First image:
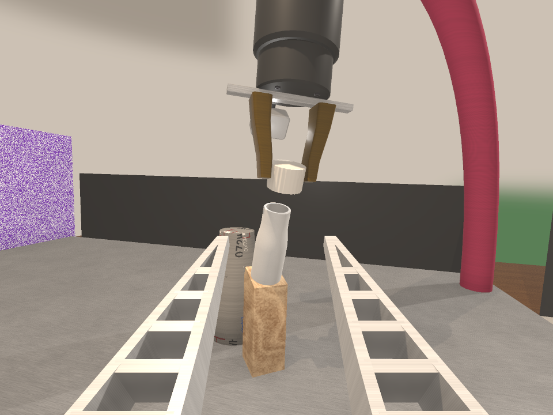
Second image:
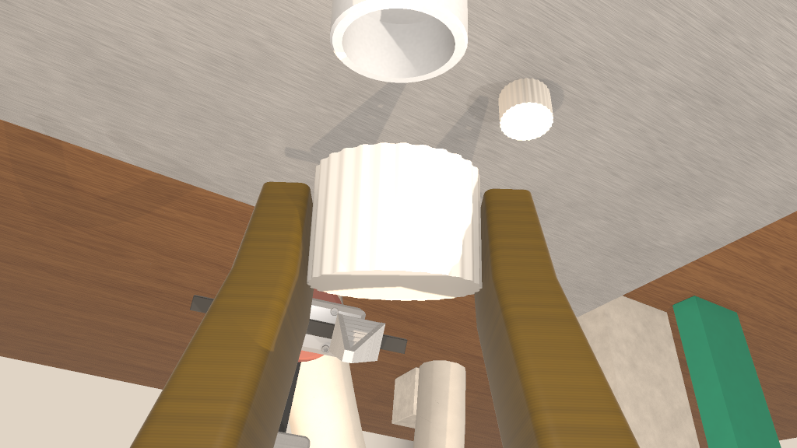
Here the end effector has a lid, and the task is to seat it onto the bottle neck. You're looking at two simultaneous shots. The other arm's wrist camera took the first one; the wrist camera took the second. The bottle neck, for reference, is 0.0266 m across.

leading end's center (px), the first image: (284, 187)
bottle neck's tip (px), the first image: (277, 207)
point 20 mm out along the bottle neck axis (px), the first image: (280, 188)
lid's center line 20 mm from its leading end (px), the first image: (287, 166)
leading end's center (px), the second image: (397, 178)
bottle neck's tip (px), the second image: (398, 46)
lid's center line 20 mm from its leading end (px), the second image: (394, 278)
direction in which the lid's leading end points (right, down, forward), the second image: [0.03, -0.96, 0.29]
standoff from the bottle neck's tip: 23.8 mm
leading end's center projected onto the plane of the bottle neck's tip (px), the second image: (400, 72)
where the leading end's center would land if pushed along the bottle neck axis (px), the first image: (279, 211)
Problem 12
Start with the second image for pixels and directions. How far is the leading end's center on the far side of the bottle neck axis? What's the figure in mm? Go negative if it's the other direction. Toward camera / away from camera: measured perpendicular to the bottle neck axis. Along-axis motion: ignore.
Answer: +8.6
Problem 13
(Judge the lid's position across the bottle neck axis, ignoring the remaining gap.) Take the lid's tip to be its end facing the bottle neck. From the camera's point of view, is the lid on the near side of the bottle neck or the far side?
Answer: The far side.
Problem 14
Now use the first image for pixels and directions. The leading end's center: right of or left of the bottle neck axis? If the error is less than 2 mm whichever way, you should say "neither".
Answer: right
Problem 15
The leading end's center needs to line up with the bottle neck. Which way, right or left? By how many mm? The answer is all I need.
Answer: left, 2.9 mm
